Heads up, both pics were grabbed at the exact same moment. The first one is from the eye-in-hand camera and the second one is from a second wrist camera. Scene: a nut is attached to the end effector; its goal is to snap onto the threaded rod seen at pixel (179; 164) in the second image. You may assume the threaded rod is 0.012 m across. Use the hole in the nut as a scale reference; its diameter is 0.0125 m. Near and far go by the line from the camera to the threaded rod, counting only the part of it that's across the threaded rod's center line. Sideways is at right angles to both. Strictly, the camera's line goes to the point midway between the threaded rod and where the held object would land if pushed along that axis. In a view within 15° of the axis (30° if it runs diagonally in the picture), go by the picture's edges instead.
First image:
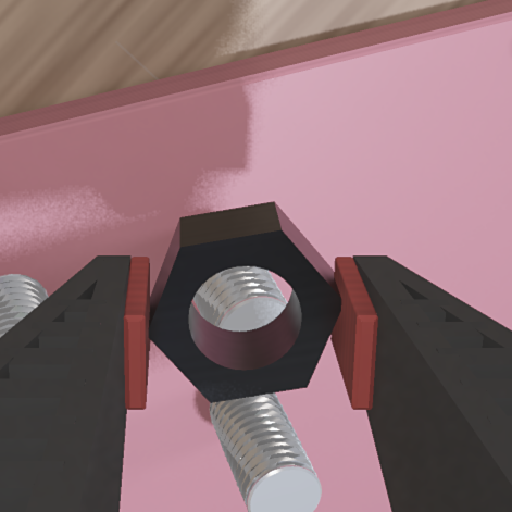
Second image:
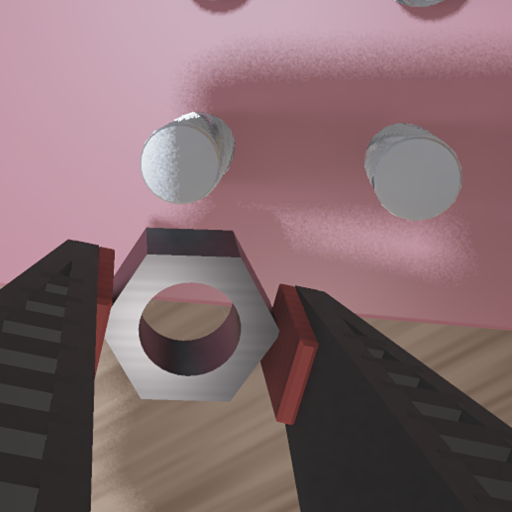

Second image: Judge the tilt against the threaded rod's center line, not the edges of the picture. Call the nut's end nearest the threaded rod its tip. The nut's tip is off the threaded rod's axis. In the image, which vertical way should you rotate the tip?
Down
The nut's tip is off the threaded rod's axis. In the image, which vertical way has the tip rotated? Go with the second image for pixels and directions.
Up
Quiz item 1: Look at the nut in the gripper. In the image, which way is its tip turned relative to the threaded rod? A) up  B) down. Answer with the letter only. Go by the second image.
A
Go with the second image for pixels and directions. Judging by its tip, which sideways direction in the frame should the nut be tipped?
Right
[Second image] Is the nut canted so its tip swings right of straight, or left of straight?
Left
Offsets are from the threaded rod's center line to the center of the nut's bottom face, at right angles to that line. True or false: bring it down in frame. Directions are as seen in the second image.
False
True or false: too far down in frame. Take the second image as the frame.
True
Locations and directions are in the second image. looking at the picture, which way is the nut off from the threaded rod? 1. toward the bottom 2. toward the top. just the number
1
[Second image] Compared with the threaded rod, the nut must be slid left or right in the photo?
Left
